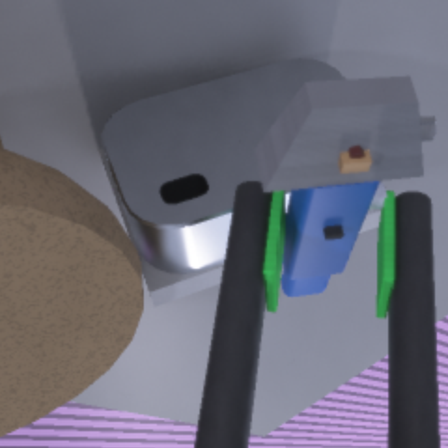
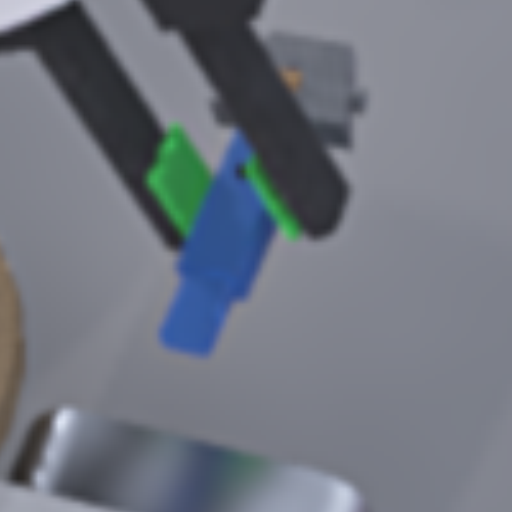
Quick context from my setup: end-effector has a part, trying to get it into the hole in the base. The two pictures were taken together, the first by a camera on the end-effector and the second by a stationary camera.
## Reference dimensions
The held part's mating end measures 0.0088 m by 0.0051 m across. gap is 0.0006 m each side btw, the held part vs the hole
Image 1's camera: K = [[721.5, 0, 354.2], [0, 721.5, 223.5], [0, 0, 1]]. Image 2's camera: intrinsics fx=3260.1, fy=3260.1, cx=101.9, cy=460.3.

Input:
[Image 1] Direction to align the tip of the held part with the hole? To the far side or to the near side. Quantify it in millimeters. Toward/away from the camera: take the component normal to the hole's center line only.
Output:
27.8 mm to the far side
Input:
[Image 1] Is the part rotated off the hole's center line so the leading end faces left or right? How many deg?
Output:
6 degrees left
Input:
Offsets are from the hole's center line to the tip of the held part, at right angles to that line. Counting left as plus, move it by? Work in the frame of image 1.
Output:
21.7 mm
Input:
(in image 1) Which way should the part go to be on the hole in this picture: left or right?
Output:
left
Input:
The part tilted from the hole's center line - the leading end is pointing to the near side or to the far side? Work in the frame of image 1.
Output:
far side
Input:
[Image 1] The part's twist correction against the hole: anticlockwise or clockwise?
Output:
The twist correction is anticlockwise.
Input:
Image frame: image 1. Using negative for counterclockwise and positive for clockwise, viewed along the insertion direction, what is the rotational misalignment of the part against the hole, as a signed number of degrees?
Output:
+11°
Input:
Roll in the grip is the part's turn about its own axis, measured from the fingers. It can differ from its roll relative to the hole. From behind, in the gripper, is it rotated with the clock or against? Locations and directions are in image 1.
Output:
against
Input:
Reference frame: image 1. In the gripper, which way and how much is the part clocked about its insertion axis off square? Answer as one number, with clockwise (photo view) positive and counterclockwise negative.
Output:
-16°
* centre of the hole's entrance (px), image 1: [184, 188]
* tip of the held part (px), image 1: [303, 284]
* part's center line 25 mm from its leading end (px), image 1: [322, 222]
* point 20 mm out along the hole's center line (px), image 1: [170, 124]
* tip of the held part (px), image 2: [183, 345]
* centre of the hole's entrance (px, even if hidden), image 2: [101, 445]
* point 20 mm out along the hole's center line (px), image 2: [138, 352]
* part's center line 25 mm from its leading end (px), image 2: [240, 215]
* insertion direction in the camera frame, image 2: [-0.31, 0.79, -0.53]
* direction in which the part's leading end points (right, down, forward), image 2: [-0.37, 0.84, -0.39]
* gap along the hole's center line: 0.8 mm
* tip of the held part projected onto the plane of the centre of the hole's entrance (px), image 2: [182, 349]
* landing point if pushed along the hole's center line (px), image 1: [303, 286]
